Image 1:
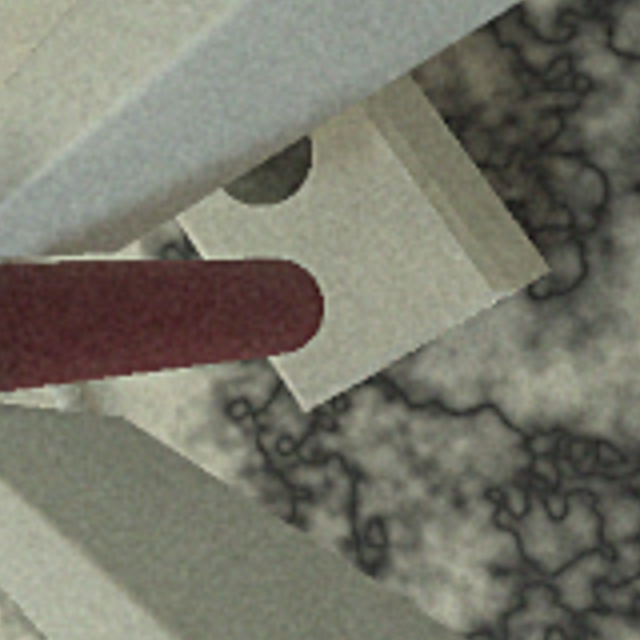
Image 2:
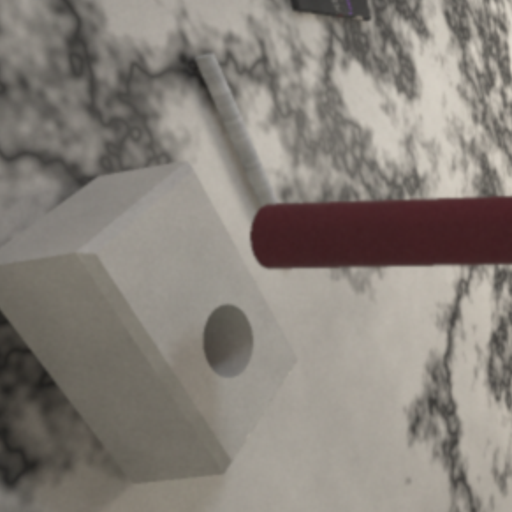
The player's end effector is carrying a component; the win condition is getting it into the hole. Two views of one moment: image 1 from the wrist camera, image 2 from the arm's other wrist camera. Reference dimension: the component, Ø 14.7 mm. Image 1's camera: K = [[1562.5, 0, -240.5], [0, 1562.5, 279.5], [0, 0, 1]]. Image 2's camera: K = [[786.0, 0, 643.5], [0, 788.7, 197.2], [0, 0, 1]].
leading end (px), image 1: (276, 306)
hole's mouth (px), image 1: (259, 153)
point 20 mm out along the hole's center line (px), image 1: (210, 163)
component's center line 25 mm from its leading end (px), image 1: (208, 311)
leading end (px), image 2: (271, 236)
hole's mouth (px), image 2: (229, 340)
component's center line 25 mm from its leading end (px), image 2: (374, 233)
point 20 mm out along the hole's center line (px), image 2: (305, 330)
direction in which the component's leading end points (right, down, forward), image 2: [-0.99, 0.03, 0.16]
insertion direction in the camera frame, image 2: [-0.98, 0.15, 0.15]
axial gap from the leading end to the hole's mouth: 21 mm
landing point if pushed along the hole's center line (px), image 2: (189, 249)
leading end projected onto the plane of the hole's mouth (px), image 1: (324, 287)
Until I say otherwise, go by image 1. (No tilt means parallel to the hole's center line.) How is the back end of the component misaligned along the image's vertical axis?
Tilted up
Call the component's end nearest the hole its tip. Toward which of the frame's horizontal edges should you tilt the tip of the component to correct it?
Toward the top edge
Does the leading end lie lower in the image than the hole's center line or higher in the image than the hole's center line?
lower
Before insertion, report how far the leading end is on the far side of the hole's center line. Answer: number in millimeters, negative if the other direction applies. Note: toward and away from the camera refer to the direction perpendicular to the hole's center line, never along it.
-4
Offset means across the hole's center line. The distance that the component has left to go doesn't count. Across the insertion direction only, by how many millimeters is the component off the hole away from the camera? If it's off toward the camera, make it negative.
-4 mm
